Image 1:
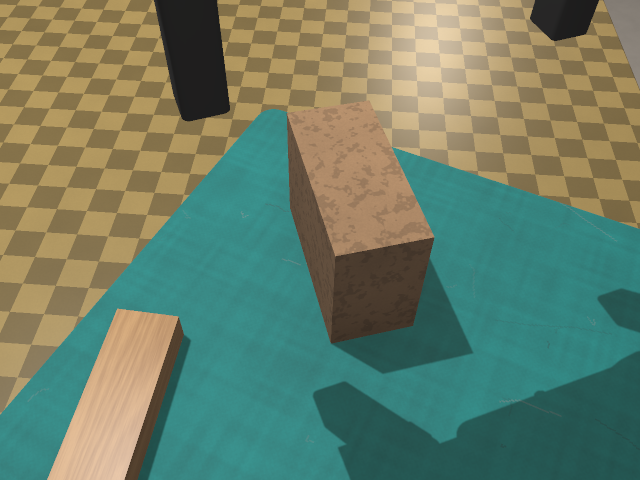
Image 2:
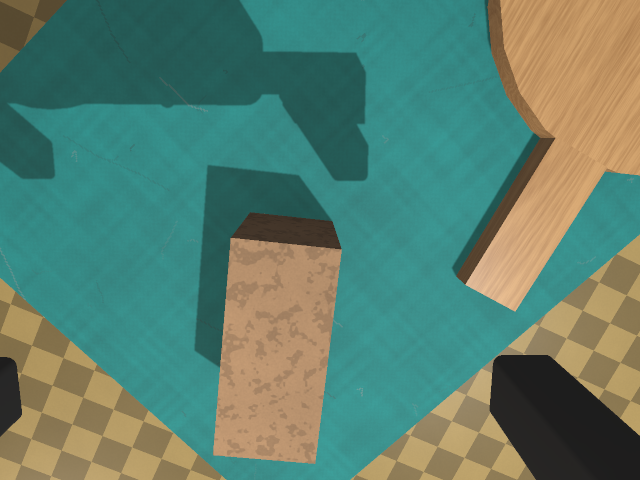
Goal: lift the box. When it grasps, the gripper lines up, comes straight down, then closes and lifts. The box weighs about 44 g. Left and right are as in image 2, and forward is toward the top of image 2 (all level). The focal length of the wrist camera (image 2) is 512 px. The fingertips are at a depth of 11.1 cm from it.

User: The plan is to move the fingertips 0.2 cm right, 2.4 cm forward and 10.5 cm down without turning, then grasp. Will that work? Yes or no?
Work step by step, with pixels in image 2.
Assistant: Open fingertips: (159, 208) and (407, 209)
Their height above the table: 1.9 cm
Way in: clear.
The fingers overlap it by 4.2 cm from their tips.
They meet a corner or a slope.
That's too steep for friction to hold.
Answer: No
